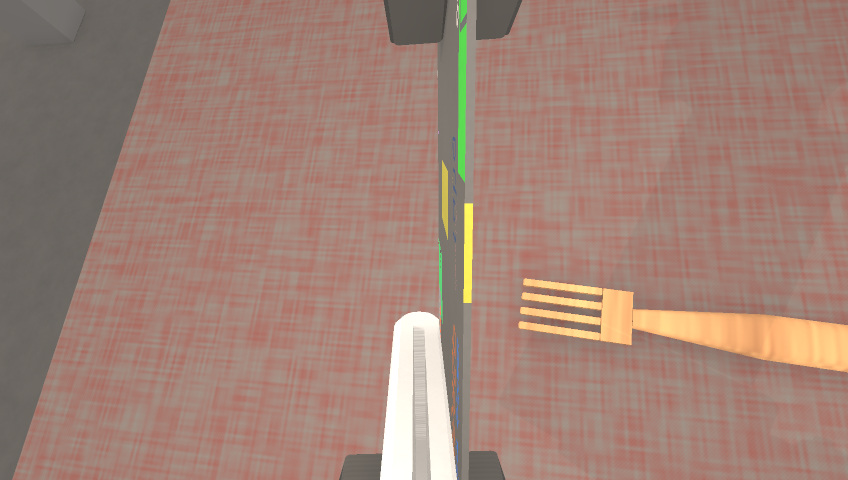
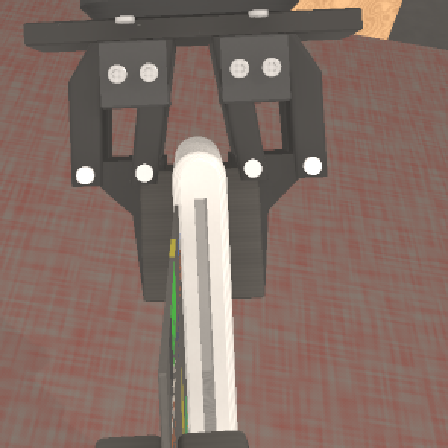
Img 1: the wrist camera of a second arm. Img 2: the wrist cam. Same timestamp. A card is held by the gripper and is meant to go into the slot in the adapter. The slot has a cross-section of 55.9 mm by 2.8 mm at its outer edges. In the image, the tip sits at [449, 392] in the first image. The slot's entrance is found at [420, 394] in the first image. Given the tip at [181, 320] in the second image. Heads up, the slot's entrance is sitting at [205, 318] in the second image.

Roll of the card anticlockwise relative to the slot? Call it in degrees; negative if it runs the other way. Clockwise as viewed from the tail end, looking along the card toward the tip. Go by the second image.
0

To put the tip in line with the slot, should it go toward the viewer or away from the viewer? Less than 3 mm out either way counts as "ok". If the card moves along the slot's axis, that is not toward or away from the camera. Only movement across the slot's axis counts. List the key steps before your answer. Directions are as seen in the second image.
The second image: tip at [181, 320], slot at [205, 318]
The first image: tip at [449, 392], slot at [420, 394]
Let g be the gap along the axis, d the offset away from the second image's camera, and s the offset to the right in the second image
s ≈ -5.6 mm
In the second image it looks 0.1 mm out along the axis: 0.35 g + 0.93 d + 0.04 s = 0.1
In the first image it looks 0.2 mm out along the axis: 0.81 g + 0.58 d + 0.02 s = 0.2
Solving: g = 0.2 mm, d = 0.3 mm
=> ok

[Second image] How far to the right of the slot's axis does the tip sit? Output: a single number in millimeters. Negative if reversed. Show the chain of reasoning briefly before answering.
Tip at [181, 320], slot at [205, 318]
Gap along the axis ≈ 0.2 mm
Pushed straight in, it lands at [181, 320]
Its miss has a component of 24.0 px to the left
Scale that way ≈ 4.31 px/mm
Offset = 24.0 / 4.31 = 5.6 mm
=> -5.6

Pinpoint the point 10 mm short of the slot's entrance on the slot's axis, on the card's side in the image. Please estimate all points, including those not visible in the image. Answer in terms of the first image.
[419, 348]

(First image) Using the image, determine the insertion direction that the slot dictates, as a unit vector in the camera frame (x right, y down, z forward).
[0.01, 0.96, 0.29]

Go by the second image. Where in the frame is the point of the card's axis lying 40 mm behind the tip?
[179, 407]

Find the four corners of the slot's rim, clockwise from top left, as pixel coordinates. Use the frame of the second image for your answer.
[194, 198], [206, 198], [216, 437], [204, 437]

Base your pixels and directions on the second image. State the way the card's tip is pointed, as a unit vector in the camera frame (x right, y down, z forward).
[0.02, -0.03, 1.00]

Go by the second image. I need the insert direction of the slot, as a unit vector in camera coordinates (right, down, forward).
[0.02, -0.03, 1.00]

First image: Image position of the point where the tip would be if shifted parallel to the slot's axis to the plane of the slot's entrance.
[449, 393]

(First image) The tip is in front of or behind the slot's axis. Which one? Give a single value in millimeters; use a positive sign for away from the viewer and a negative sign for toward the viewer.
0.4
